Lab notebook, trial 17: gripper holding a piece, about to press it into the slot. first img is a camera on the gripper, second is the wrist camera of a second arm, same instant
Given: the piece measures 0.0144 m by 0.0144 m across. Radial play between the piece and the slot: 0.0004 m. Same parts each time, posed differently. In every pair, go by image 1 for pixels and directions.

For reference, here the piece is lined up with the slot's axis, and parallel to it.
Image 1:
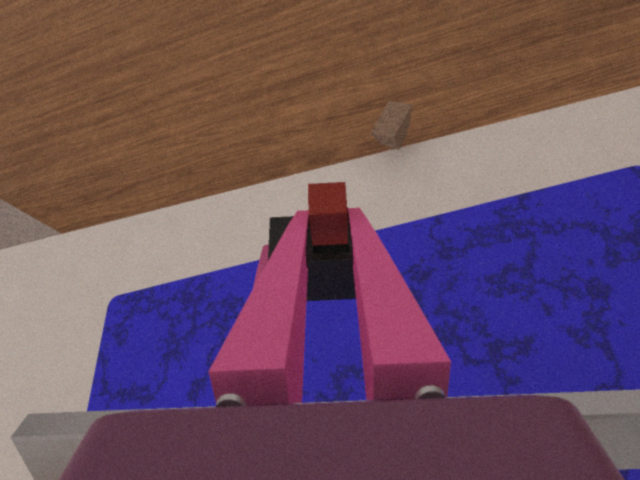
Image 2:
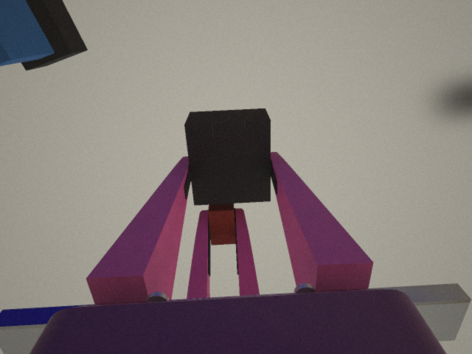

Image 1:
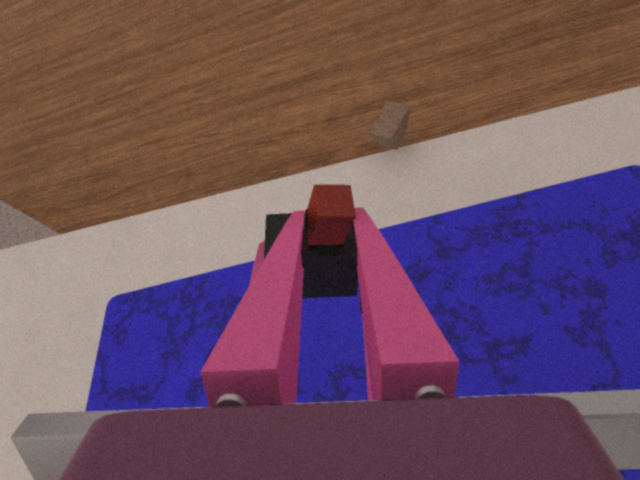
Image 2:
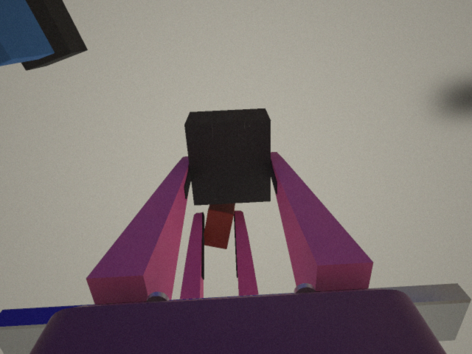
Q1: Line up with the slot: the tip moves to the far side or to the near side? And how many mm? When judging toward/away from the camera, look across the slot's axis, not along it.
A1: far side, 1.5 mm

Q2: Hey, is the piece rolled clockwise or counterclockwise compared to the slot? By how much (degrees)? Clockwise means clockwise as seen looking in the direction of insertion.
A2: counterclockwise, 5°

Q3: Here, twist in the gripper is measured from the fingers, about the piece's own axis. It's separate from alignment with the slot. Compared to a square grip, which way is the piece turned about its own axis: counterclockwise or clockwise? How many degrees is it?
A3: counterclockwise, 5°

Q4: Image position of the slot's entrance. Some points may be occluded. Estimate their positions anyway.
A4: (325, 234)

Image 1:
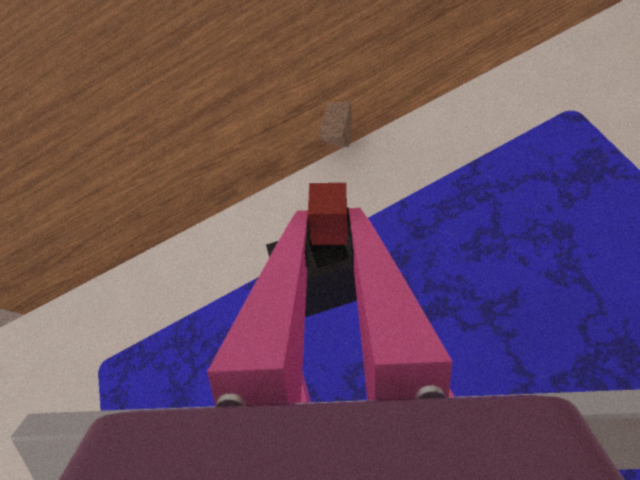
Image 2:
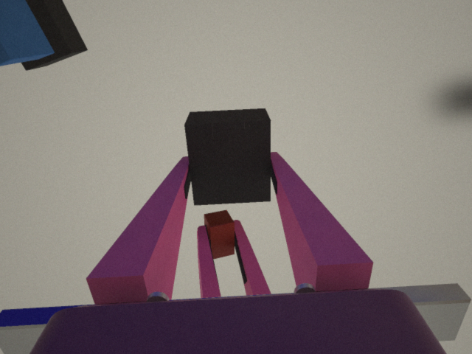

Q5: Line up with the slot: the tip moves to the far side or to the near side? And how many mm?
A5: near side, 0.3 mm

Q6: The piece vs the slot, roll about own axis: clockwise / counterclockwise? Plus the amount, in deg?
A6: clockwise, 18°

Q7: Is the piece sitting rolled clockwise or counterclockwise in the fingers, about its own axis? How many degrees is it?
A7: clockwise, 3°

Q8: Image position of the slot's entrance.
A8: (328, 249)

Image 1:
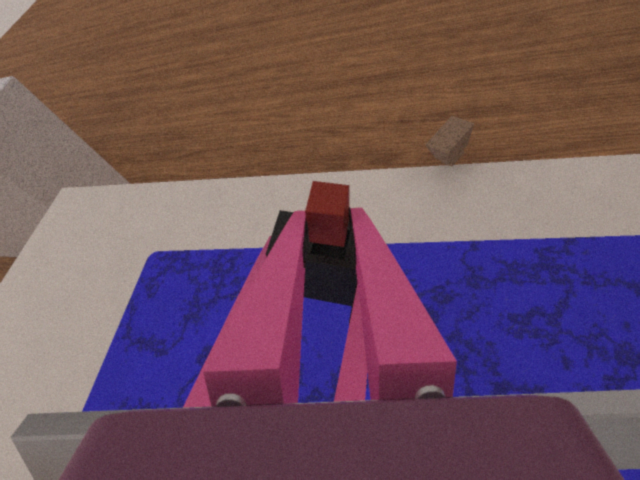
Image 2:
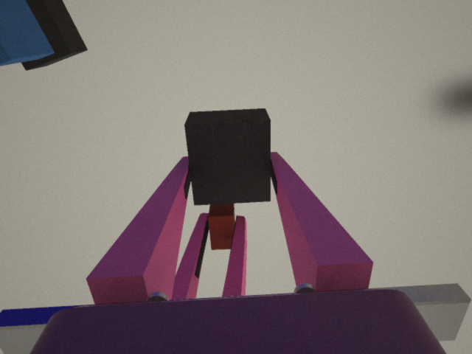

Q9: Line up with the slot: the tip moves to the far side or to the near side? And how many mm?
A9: 0.0 mm

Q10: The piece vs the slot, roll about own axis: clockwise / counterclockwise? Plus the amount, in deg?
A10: counterclockwise, 2°

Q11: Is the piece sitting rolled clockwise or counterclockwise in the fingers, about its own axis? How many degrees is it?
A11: clockwise, 12°

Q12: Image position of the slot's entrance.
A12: (330, 241)
